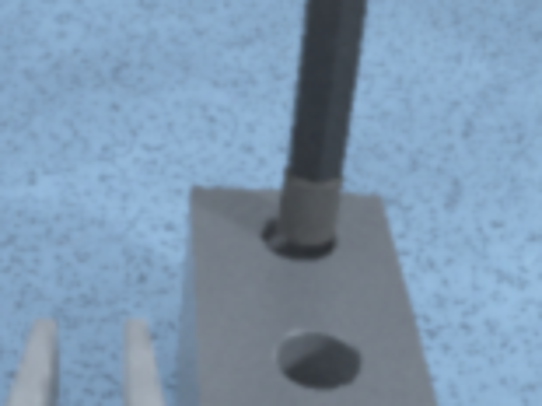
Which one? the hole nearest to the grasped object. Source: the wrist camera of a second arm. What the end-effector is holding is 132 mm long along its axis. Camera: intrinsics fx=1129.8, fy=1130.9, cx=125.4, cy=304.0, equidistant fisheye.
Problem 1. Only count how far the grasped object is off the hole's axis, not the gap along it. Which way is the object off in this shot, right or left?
It's off to the right.

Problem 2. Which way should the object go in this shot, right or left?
It should go left.

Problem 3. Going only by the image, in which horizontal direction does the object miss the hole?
Rightward
